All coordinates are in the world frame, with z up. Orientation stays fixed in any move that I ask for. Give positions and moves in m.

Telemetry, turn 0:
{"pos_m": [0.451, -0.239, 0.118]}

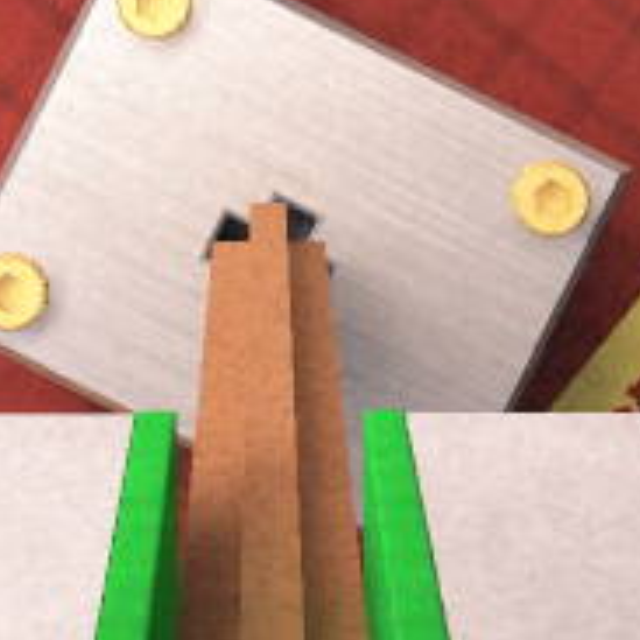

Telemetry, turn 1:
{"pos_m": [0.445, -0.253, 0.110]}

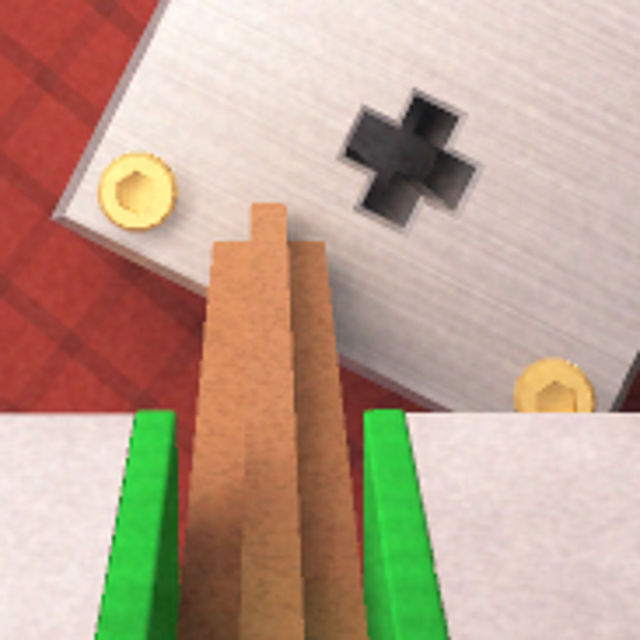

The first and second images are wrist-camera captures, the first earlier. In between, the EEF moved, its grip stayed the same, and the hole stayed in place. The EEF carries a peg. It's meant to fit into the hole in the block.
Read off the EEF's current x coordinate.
0.445
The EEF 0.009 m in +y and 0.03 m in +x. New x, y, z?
[0.475, -0.244, 0.110]
